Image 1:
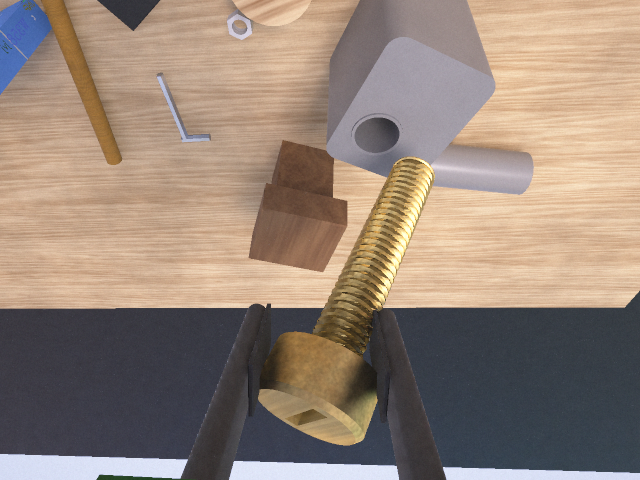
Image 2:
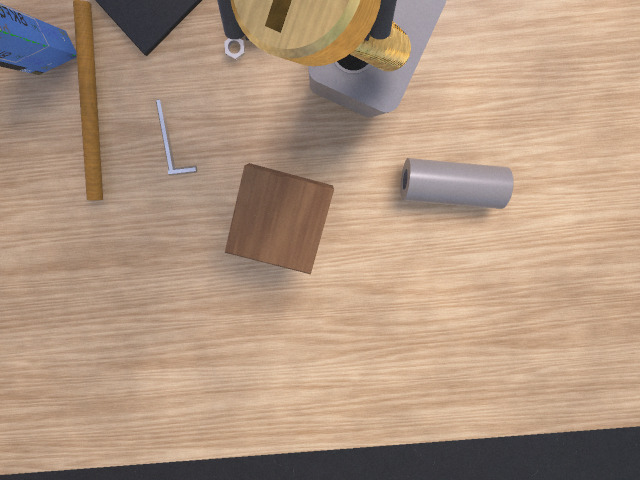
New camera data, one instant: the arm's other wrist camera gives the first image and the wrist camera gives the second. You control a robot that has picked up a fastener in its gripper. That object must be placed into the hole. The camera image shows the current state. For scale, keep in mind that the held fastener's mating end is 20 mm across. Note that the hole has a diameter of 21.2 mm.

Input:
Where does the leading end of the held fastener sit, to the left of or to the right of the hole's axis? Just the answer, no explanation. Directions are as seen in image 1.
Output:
right

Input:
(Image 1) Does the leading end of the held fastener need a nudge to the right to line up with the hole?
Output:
no

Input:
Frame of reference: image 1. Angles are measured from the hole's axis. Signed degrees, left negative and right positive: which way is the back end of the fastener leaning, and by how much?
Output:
-21°

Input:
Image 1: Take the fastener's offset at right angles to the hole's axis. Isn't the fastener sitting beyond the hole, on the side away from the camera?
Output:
Yes

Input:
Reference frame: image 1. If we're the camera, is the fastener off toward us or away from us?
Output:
away from us
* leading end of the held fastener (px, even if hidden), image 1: [414, 172]
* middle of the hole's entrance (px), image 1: [376, 135]
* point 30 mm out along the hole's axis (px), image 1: [379, 180]
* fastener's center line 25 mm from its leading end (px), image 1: [397, 210]
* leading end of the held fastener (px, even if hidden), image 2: [391, 50]
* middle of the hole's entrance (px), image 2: [353, 49]
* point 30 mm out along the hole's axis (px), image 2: [359, 37]
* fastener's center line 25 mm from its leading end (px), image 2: [379, 41]
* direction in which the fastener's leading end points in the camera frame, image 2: [0.37, -0.22, 0.90]
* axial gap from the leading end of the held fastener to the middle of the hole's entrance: 20 mm
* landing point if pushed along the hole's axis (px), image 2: [384, 57]
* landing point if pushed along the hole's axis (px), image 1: [410, 143]
